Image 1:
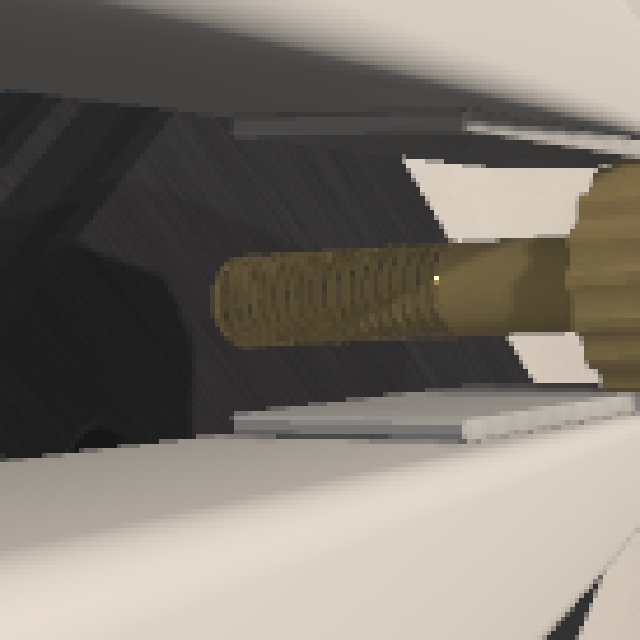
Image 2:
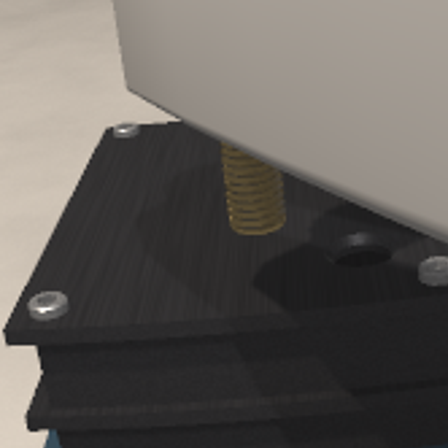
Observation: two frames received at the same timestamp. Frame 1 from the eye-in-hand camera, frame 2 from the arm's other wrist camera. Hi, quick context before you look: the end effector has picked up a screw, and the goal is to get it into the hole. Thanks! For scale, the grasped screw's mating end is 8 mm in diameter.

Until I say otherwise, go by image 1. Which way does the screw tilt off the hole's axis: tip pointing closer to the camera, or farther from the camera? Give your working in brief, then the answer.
If it were straight, the screw would be seen about 50° from end-on
It's seen about 49° from end-on
Its tail end leans 50 - 49 = 1° closer to the camera, so its tip points farther from the camera
Answer: Farther
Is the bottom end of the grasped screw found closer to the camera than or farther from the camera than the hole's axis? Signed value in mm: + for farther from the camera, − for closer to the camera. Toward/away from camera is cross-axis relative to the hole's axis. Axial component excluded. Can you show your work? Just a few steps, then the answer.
Image 1: tip at (242, 301), hole at (115, 479)
Image 2: tip at (258, 223), hole at (362, 249)
Let g be the gap along the axis, d the offset away from image 1's camera, and s the offset downward in image 1
s ≈ -14.9 mm
In image 1 it looks 9.0 mm out along the axis: 0.73 g + 0.68 d + 0.04 s = 9.0
In image 2 it looks -13.9 mm across the axis (right is positive): -0.7 d + 0.71 s = -13.9
Solving: g = 8.7 mm, d = 4.7 mm
Answer: 4.7
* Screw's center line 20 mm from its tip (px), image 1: (440, 290)
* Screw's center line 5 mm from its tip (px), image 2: (254, 190)
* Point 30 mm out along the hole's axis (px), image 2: (344, 52)
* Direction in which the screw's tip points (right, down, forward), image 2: [0.10, 0.97, 0.23]
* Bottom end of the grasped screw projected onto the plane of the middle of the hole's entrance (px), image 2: (265, 278)
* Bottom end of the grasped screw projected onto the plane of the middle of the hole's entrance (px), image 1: (159, 303)
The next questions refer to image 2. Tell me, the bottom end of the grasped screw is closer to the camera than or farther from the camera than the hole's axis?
Closer
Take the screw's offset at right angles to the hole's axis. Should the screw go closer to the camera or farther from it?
Farther
